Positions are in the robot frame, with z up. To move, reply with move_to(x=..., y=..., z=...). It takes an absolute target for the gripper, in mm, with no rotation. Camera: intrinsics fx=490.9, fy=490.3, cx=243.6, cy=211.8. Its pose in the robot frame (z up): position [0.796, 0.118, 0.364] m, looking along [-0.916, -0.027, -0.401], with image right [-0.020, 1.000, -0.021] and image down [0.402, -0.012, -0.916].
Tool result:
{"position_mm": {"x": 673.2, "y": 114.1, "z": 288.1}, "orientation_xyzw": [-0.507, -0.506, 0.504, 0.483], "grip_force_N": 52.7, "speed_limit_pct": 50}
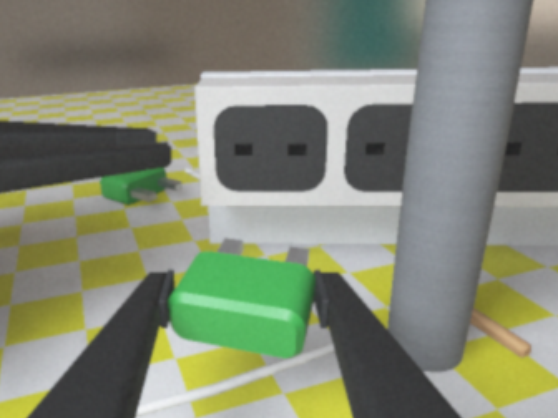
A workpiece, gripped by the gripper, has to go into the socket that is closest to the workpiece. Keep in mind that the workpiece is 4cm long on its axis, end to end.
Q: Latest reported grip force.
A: 52.7 N
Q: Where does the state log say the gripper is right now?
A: {"x": 673.2, "y": 114.1, "z": 288.1}
